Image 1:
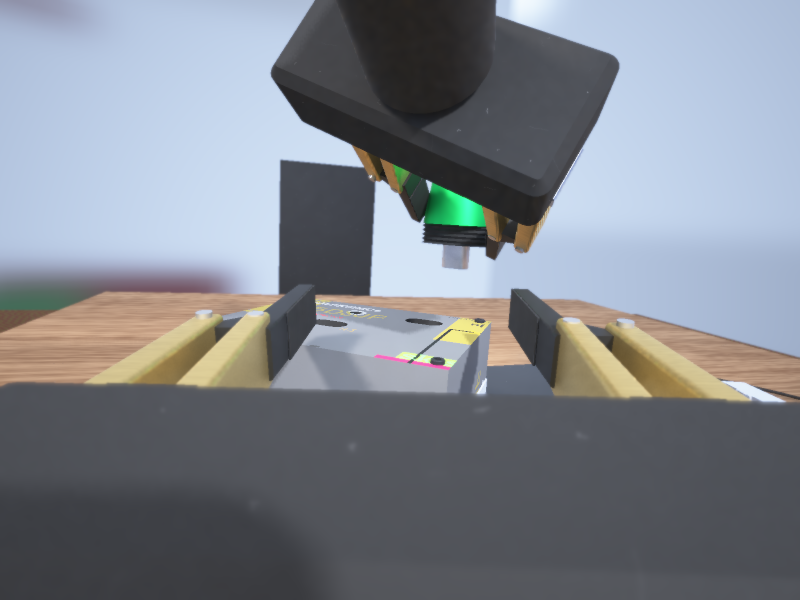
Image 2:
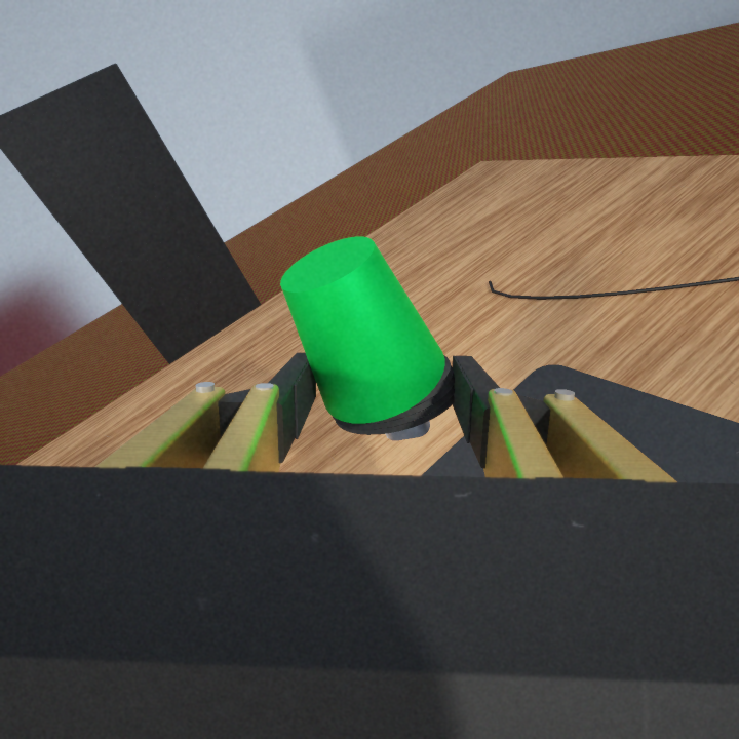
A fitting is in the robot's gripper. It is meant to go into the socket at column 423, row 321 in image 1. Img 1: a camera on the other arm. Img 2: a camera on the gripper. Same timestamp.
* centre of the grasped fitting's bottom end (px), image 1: (454, 268)
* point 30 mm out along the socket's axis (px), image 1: (427, 264)
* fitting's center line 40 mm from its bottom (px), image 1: (459, 204)
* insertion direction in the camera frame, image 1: [-0.06, 0.98, 0.17]
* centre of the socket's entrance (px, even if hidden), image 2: (444, 628)
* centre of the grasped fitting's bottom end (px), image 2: (408, 430)
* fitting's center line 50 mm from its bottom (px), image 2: (357, 325)
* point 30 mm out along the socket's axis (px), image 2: (411, 575)
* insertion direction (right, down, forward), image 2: [0.38, 0.75, 0.54]
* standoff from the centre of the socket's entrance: 23.9 mm
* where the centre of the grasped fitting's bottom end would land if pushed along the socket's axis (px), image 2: (428, 471)
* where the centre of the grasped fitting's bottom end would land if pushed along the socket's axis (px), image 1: (451, 304)
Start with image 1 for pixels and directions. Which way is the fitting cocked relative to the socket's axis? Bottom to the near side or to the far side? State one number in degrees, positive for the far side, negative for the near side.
1
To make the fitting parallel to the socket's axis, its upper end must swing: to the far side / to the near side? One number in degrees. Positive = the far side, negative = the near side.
1
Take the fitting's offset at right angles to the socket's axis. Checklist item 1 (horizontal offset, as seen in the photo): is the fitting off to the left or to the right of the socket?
Right
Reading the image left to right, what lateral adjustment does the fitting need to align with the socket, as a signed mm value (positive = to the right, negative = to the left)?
-15.4 mm
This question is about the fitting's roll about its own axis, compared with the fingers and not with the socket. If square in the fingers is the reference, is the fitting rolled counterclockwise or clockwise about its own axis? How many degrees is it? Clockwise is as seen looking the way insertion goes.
clockwise, 7 degrees
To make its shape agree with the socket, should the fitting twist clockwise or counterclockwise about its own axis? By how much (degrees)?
counterclockwise, 8 degrees
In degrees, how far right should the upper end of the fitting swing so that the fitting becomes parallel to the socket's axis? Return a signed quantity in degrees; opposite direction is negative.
0
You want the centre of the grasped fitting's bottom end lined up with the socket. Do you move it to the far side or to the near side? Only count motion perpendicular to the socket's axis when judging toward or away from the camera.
near side
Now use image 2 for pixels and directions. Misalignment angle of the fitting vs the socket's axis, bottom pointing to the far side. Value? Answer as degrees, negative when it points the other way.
1
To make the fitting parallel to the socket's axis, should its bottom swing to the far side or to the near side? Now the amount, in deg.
near side, 1 degree
